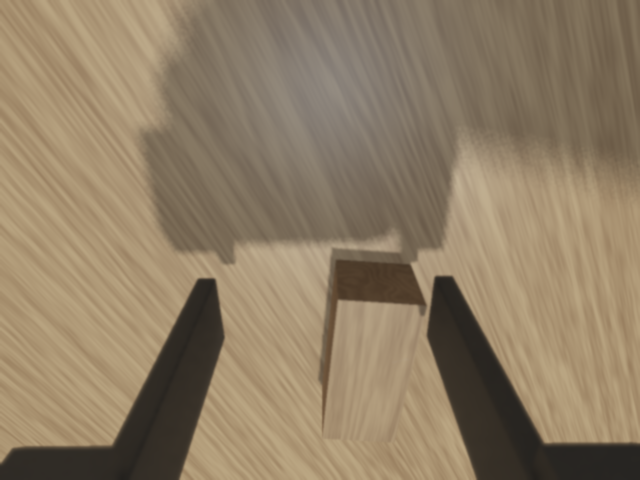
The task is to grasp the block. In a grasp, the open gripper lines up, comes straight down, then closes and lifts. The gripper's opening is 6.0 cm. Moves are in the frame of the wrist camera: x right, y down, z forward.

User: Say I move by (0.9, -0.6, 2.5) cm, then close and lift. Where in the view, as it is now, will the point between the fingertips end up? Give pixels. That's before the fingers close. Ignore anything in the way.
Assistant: (350, 278)

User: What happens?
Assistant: It's held firmly, and lifts cleanly.

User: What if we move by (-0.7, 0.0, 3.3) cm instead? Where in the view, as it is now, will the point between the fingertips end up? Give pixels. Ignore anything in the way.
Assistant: (305, 291)
